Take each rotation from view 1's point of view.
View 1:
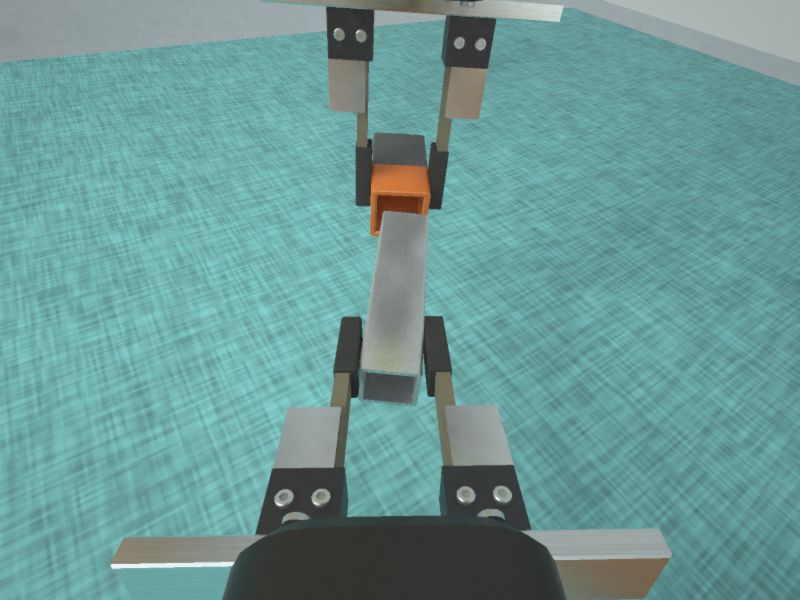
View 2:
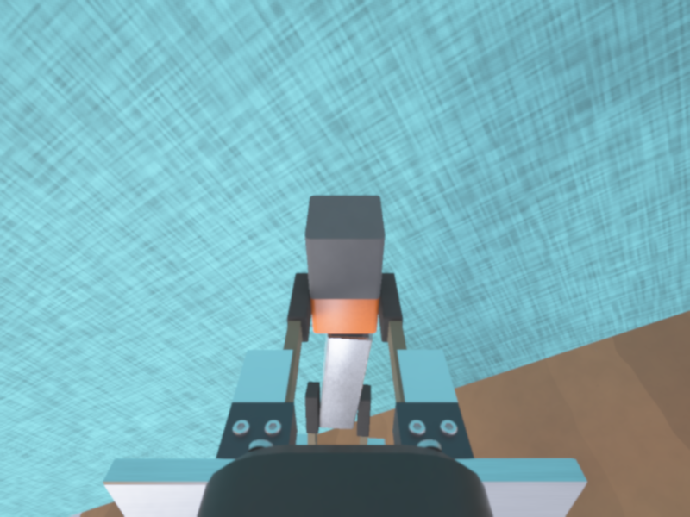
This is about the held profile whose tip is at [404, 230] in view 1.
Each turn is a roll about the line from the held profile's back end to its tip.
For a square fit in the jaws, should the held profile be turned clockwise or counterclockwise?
counterclockwise
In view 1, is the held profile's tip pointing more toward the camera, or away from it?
away
